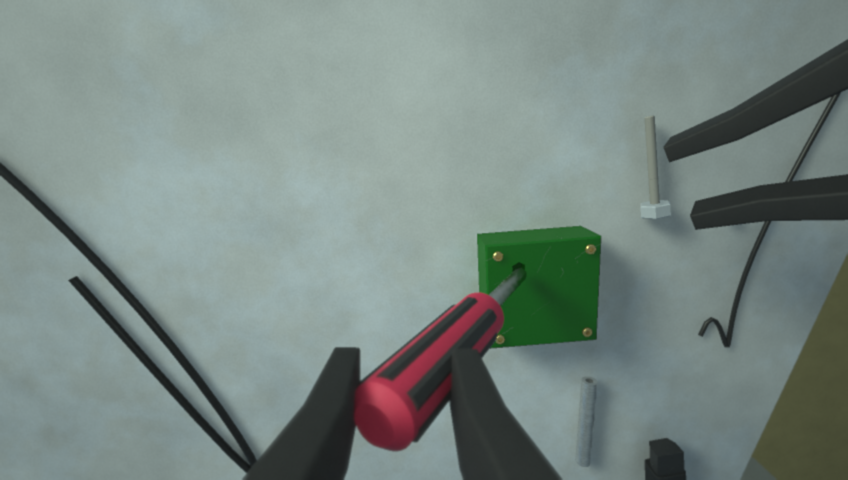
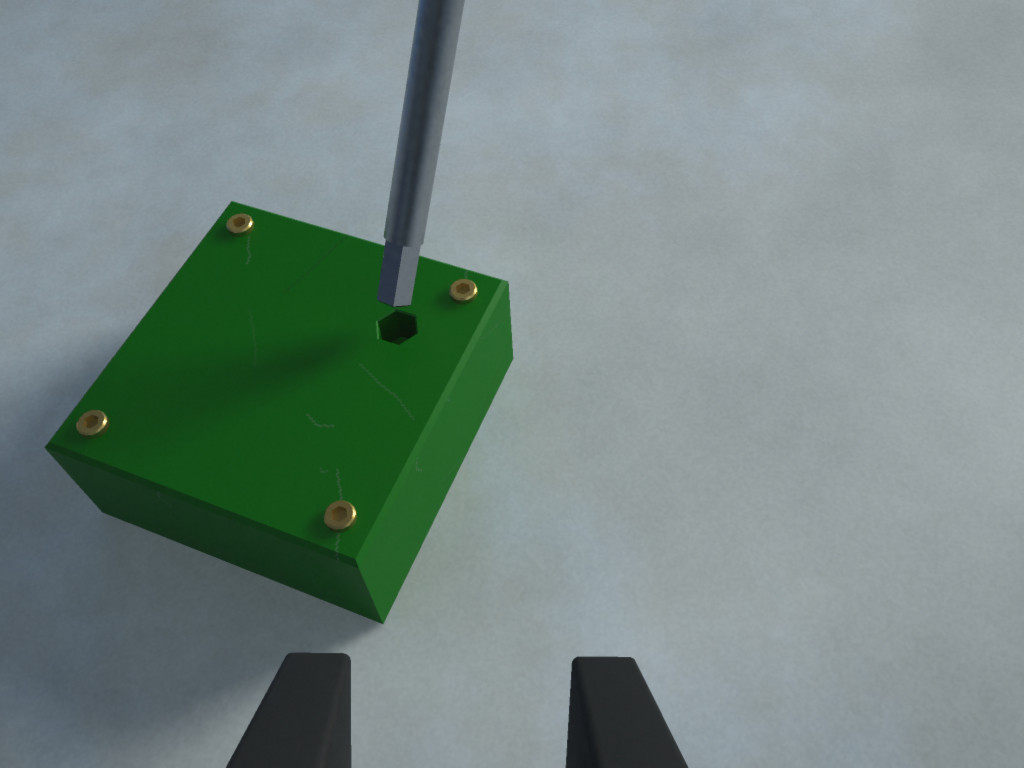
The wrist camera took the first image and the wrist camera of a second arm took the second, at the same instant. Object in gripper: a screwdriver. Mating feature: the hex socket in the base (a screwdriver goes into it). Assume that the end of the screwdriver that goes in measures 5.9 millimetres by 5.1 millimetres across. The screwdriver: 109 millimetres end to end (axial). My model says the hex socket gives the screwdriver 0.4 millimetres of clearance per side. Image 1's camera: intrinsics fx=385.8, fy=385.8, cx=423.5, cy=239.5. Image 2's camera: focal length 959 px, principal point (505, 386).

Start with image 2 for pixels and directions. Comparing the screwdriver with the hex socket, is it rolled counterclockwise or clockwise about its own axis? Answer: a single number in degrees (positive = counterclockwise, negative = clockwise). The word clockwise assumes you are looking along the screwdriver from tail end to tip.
-6
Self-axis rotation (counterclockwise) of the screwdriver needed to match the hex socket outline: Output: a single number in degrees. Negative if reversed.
6
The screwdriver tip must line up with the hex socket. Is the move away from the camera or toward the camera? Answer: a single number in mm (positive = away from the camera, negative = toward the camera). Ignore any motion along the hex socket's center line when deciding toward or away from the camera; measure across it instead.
-0.7
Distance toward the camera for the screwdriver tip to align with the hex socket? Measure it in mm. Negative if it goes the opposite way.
0.7
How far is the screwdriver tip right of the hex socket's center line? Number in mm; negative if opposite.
0.4
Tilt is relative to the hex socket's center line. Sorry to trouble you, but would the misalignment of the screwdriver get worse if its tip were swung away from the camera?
No
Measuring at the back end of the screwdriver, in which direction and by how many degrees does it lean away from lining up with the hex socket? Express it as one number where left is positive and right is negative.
-20°
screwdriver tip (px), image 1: (520, 273)
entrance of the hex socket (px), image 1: (519, 269)
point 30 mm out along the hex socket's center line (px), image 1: (540, 294)
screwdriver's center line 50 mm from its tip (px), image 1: (479, 316)
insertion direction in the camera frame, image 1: [-0.04, -0.25, 0.97]
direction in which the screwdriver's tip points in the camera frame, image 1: [0.49, -0.21, 0.84]
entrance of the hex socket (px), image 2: (396, 326)
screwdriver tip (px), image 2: (393, 300)
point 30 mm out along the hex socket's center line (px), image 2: (365, 188)
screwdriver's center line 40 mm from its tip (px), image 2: (437, 28)
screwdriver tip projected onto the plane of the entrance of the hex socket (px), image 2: (398, 322)
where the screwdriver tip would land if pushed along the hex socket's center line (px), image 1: (517, 269)
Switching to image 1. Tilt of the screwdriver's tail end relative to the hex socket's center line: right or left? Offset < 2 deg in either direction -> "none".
left
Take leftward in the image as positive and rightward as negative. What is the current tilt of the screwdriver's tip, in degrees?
-31°
